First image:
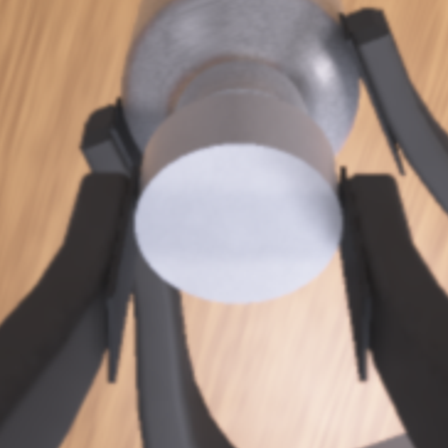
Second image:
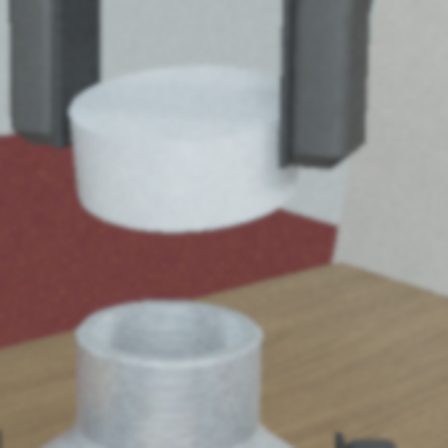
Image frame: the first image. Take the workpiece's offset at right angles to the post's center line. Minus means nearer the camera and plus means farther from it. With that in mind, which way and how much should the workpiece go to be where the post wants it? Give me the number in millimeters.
+6.8 mm
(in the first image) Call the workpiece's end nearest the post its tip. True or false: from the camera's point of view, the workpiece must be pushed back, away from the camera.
True
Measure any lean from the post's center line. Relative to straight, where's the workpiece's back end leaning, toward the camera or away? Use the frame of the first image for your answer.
It's leaning away from the camera.
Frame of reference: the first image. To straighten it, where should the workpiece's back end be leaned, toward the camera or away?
It should be leaned toward the camera.
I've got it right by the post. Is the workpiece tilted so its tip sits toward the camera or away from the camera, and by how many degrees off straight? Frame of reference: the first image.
Tip toward the camera, 11.9°
